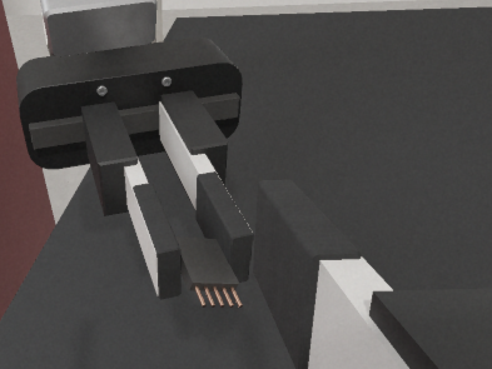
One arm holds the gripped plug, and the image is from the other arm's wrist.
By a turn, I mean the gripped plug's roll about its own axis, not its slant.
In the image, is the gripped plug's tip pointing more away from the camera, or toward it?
toward
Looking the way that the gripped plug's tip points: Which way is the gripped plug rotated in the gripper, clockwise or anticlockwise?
anticlockwise
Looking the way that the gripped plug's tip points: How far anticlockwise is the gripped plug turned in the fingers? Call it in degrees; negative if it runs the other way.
18.7
